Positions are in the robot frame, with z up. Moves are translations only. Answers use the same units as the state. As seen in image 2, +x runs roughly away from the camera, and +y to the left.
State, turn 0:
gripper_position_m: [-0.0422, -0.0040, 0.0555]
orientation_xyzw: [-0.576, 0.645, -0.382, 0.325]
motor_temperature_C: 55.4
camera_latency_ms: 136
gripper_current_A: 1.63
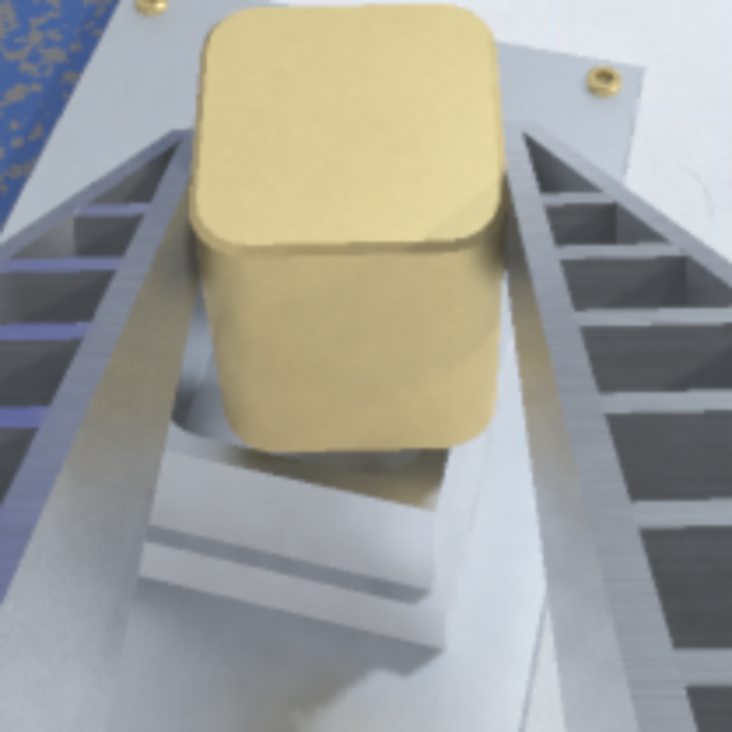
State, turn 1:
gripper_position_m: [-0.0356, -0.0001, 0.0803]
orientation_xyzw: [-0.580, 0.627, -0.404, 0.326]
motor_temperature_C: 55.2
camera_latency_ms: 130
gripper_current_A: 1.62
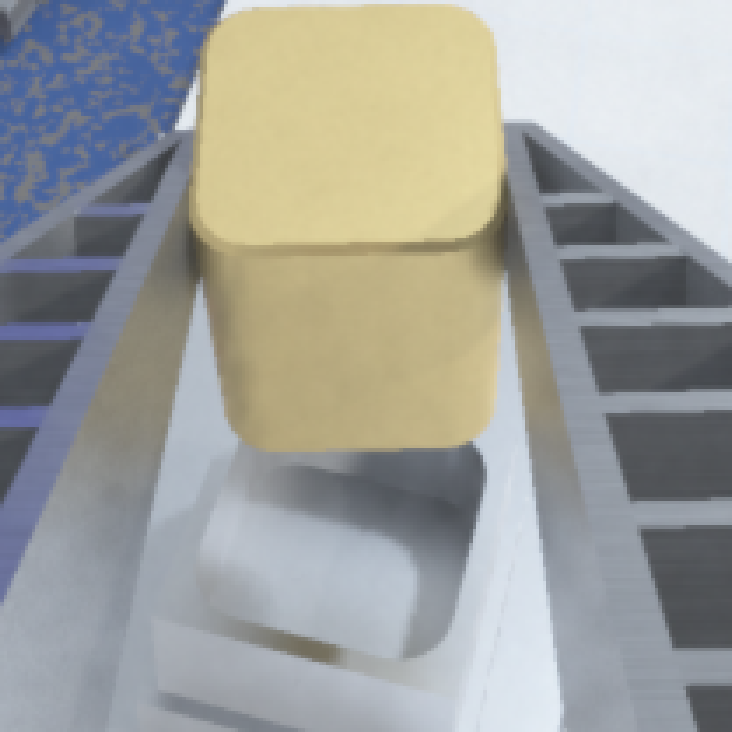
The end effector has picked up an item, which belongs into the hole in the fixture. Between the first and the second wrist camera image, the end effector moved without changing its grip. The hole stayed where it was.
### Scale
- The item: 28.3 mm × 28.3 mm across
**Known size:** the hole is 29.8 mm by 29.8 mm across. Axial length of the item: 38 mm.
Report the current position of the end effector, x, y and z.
[-0.0356, -0.0001, 0.0803]
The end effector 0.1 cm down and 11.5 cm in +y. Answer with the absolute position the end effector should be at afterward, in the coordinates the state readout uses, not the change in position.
[-0.0356, 0.1149, 0.0793]
